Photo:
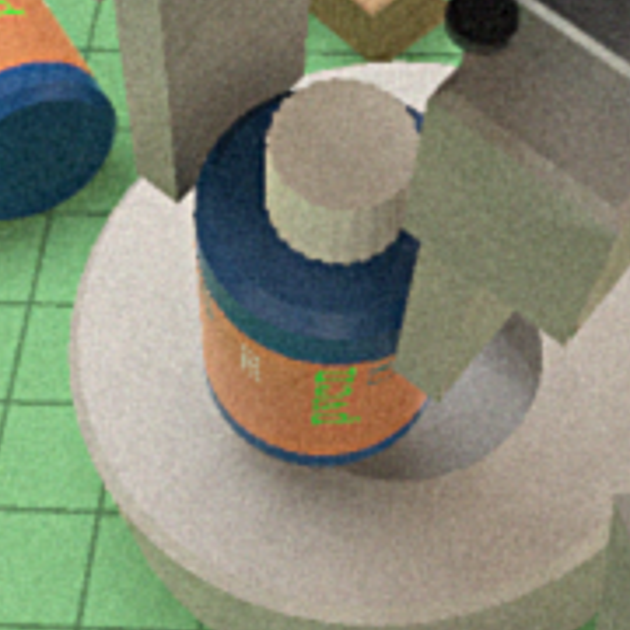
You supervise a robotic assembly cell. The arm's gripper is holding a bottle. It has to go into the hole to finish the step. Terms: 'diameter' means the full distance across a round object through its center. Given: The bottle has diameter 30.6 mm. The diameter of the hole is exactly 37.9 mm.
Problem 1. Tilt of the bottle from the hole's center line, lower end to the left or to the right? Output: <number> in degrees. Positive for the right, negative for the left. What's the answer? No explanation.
-7
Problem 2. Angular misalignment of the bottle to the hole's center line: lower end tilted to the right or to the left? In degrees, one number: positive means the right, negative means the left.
-7
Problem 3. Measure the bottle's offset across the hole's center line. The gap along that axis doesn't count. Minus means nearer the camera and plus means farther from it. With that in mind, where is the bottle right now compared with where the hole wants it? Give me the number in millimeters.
-3.1 mm
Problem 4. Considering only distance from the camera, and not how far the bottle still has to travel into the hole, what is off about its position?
It is too close to the camera
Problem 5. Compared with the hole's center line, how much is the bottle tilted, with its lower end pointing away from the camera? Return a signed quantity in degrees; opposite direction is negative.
8
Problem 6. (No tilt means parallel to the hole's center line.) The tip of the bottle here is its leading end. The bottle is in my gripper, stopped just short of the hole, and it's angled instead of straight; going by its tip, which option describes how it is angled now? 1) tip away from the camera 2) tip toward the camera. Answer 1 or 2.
1
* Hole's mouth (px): (405, 354)
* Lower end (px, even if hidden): (320, 360)
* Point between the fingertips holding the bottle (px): (346, 222)
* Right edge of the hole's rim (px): (539, 330)
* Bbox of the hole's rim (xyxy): [270, 239, 542, 481]
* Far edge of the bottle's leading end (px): (307, 270)
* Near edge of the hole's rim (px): (430, 478)
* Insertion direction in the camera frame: [0.05, 0.55, 0.83]
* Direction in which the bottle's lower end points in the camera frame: [-0.10, 0.45, 0.89]
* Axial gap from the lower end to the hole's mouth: 8.3 mm
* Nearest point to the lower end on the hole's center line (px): (402, 325)
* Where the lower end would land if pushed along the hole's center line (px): (327, 389)
